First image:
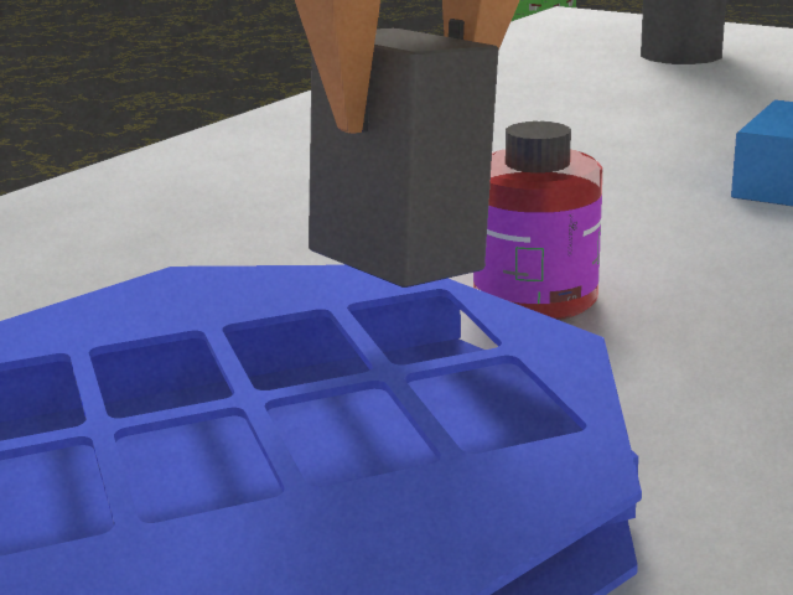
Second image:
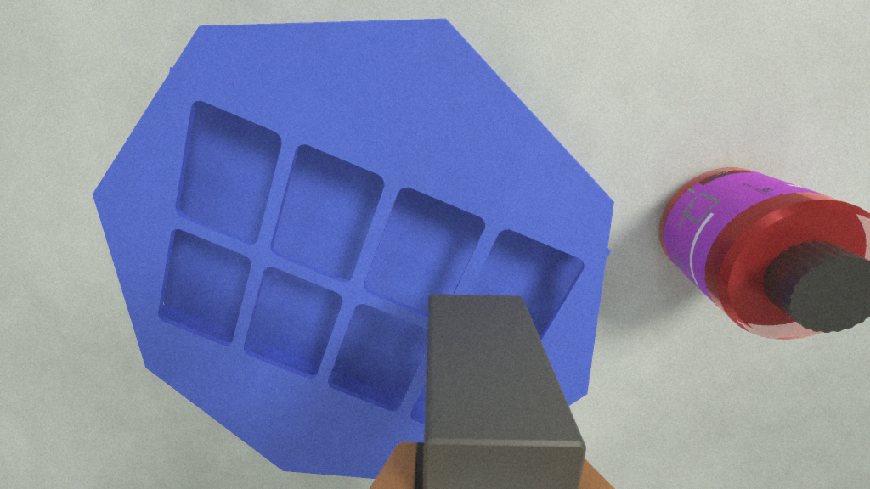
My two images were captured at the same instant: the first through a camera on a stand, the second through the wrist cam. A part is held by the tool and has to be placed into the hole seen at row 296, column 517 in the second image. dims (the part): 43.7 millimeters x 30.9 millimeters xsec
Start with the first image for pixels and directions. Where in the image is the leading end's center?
(394, 259)

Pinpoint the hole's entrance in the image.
(421, 324)

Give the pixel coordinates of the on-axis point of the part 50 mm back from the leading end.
(402, 83)

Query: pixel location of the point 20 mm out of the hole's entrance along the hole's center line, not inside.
(420, 263)

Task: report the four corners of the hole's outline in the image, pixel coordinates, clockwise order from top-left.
(343, 304), (445, 287), (505, 345), (394, 366)

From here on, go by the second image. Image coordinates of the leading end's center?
(472, 351)

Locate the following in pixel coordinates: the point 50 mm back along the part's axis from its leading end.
(490, 476)

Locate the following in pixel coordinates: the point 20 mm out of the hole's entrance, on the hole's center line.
(521, 323)

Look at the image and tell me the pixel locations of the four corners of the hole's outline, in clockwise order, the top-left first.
(502, 226), (588, 261), (530, 358), (452, 327)

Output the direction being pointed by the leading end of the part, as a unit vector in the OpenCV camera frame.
[0.00, -0.34, 0.94]

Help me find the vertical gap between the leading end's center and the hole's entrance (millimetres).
28.1 mm

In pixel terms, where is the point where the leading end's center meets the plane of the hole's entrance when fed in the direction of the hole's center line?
(474, 310)

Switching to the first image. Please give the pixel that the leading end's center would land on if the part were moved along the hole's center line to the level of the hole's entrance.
(397, 348)

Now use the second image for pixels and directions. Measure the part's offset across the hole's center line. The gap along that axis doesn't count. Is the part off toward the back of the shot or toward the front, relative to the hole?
Toward the back

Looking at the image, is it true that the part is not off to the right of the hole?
Yes

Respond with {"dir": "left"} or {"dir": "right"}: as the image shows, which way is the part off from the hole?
{"dir": "left"}

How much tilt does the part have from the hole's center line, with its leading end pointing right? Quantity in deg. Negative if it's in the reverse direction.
-6

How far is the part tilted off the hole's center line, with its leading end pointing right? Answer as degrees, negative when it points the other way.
-6

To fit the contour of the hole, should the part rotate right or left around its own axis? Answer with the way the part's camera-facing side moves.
Right

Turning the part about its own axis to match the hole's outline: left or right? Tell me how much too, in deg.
Right, 20°

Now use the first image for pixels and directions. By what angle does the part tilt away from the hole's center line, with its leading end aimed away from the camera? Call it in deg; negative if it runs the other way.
-5

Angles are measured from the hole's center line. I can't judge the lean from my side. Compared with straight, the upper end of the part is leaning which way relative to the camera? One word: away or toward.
away

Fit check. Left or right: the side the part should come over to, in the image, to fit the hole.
Right

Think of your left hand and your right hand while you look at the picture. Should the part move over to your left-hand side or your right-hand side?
It should move over to the right-hand side.
